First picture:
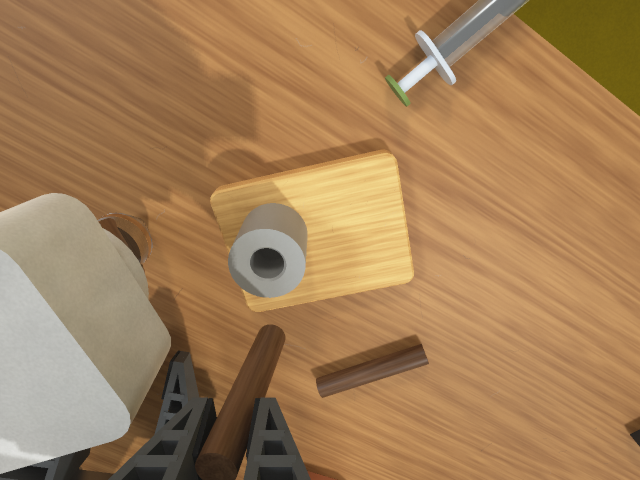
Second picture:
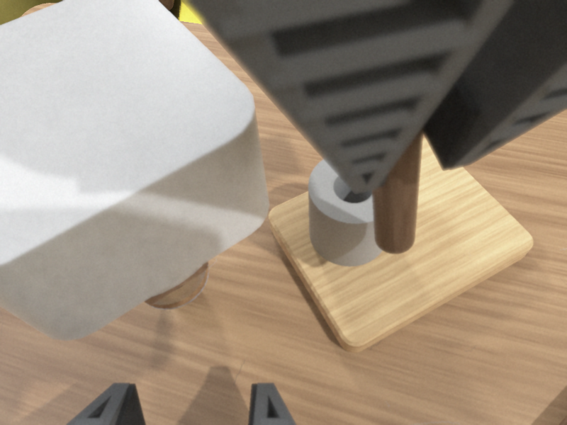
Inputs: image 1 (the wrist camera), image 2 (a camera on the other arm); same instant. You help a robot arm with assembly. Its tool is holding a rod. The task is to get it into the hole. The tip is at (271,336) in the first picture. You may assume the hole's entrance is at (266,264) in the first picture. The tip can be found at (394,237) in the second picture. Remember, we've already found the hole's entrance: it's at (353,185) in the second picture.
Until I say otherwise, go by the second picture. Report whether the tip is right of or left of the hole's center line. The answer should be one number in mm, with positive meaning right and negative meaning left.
12.4
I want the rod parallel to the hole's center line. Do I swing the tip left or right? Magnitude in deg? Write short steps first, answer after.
Tip at (394,237)
20 mm back along its center line: (395,182)
If it were straight, that would be at (410,185)
The difference has a component of 15.1 px left
At about 5.26 px/mm, that's 15.1 / 5.26 = 2.9 mm
Its rear end leans asin(2.9 / 20) = 8° that way, so its tip points right
Answer: Left, 8°
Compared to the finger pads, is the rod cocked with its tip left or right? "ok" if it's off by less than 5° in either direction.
Right
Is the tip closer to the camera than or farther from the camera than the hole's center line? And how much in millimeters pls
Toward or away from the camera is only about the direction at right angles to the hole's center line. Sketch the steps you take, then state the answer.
The second picture: tip at (394,237), hole at (353,185)
The first picture: tip at (271,336), hole at (266,264)
Let g be the gap along the axis, d the offset away from the second picture's camera, and s the offset to the right in the second picture
s ≈ 12.4 mm
In the second picture it looks -10.9 mm out along the axis: 0.61 g + 0.79 d - 0.07 s = -10.9
In the first picture it looks 22.2 mm out along the axis: 0.47 g - 0.85 d + 0.22 s = 22.2
Solving: g = 7.7 mm, d = -18.6 mm
Answer: Closer, 18.6 mm
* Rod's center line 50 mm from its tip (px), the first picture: (217,467)
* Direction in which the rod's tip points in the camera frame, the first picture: [0.12, -0.33, 0.94]
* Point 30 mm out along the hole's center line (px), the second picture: (363,102)
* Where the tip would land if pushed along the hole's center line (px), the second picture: (389,252)
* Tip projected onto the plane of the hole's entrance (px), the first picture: (274,322)
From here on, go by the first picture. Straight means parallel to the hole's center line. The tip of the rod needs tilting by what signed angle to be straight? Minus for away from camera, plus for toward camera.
+3°
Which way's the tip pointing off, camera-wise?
Away from the camera.
